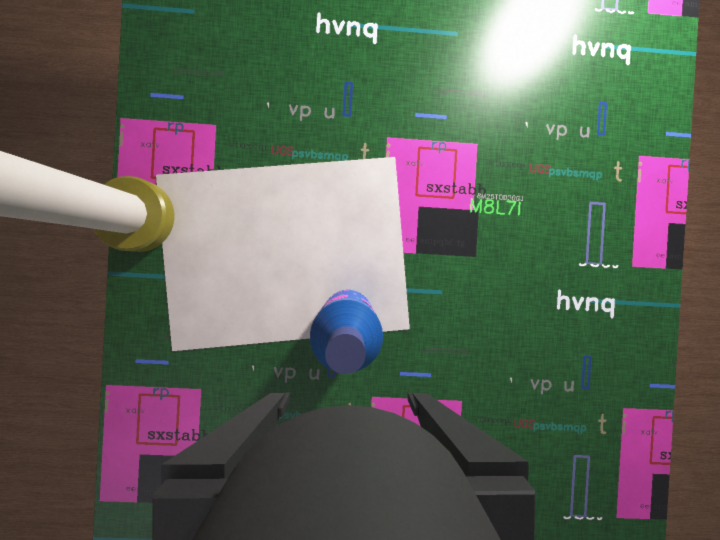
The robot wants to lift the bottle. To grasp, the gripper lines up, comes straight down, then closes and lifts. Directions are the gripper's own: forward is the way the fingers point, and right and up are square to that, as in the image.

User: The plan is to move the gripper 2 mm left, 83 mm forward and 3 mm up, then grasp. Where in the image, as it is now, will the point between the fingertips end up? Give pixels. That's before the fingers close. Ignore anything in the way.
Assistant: (346, 345)

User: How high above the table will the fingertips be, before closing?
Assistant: 154 mm

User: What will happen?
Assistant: It's held firmly, and lifts cleanly.

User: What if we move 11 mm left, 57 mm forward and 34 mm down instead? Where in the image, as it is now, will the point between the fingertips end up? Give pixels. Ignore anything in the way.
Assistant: (332, 409)

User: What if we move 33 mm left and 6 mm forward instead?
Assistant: (283, 391)

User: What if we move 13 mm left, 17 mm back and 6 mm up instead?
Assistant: (317, 399)

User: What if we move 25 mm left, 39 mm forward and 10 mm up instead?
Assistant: (309, 352)
